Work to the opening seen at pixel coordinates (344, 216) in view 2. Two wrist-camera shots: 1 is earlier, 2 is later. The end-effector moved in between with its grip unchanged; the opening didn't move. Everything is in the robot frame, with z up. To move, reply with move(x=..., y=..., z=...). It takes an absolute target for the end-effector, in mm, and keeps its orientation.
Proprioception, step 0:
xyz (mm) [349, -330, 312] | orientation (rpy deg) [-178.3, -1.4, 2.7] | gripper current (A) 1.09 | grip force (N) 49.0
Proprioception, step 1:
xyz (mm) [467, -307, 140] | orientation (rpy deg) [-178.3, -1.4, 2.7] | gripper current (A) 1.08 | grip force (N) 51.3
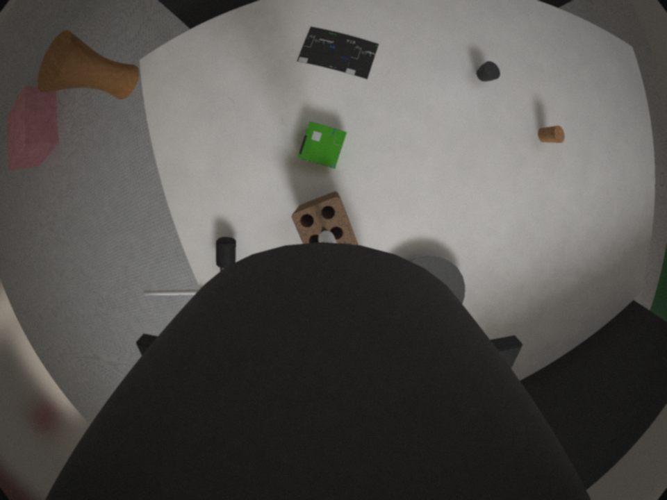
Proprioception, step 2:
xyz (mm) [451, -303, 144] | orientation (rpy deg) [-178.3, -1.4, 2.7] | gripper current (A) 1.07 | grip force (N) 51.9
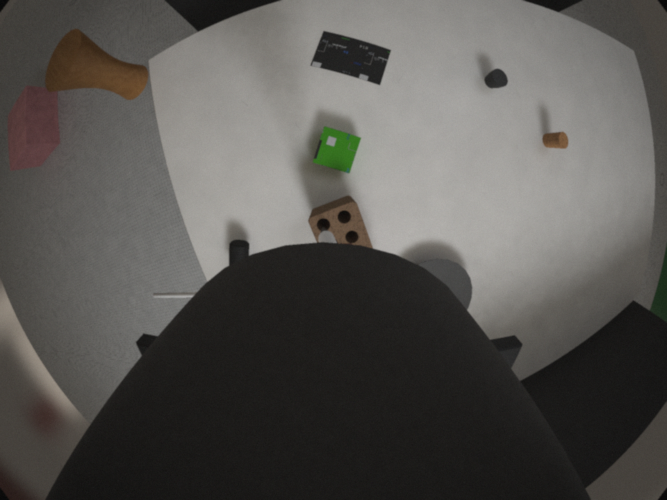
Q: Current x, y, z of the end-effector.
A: [451, -303, 144]
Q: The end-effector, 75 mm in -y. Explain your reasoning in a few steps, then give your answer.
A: Now at [451, -303, 144]
Move by [0, -75, 0]
x: 451 + 0 = 451
y: -303 - 75 = -378
z: 144 + 0 = 144
Final answer: move(x=451, y=-378, z=144)
